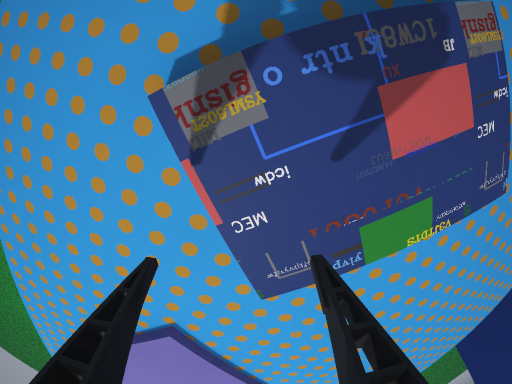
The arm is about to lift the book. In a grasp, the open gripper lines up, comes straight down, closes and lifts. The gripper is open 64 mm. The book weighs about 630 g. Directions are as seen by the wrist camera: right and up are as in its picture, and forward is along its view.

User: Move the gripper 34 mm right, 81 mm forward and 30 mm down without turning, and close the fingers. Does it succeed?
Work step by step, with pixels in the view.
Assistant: Open fingertips: [245, 272] and [330, 267]
Their height above the table: 6 mm
Way in: clear.
The fingers overlap it by 18 mm from their tips.
They meet a corner or a slope.
That's too steep for friction to hold.
Answer: No

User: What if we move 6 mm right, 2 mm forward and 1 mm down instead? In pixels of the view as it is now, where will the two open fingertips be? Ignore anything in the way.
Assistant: [172, 263] and [322, 259]

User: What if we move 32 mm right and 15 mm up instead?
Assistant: [231, 228] and [381, 221]
